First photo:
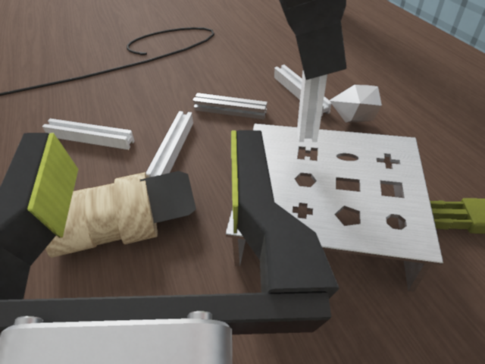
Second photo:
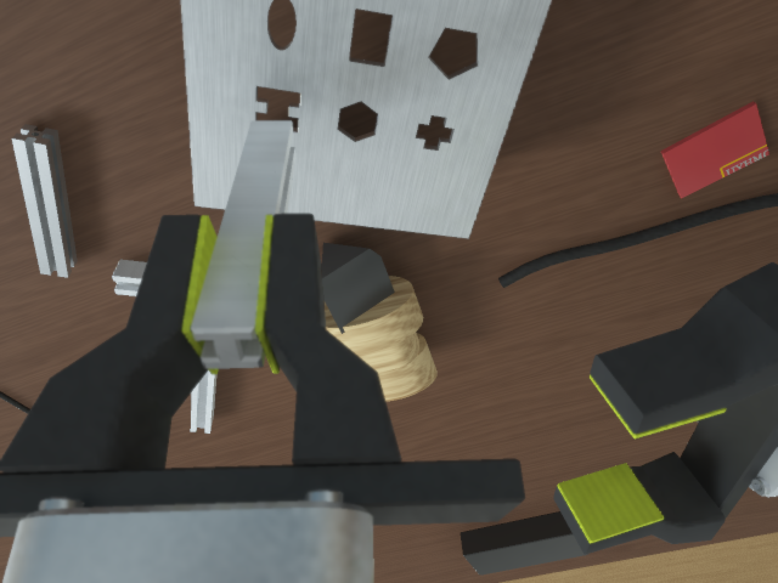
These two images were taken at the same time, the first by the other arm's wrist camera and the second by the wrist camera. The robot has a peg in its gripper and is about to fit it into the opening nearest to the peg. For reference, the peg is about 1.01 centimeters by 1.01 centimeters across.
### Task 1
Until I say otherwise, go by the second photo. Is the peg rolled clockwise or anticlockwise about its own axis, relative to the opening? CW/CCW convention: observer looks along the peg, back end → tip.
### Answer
Anticlockwise
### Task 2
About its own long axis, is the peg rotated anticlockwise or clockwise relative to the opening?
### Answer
Anticlockwise
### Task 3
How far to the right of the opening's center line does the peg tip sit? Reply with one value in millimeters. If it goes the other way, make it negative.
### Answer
1
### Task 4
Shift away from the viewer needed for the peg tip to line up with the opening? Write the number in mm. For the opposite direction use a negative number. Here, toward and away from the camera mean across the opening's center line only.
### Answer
-2
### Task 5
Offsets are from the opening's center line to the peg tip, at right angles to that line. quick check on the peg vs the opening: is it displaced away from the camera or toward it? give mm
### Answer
away from the camera, 2 mm
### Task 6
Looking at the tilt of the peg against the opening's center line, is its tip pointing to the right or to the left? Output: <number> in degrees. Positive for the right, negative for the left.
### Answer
0
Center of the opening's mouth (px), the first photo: (307, 153)
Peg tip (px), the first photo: (306, 137)
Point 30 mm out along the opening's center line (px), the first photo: (313, 110)
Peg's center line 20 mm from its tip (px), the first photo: (310, 107)
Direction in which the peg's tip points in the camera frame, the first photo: [0.03, 0.69, 0.72]
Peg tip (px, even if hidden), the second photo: (274, 138)
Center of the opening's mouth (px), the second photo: (277, 110)
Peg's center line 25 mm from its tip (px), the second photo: (262, 192)
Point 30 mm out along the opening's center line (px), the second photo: (264, 169)
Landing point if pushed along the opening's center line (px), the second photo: (279, 116)
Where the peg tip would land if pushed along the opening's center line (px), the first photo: (305, 153)
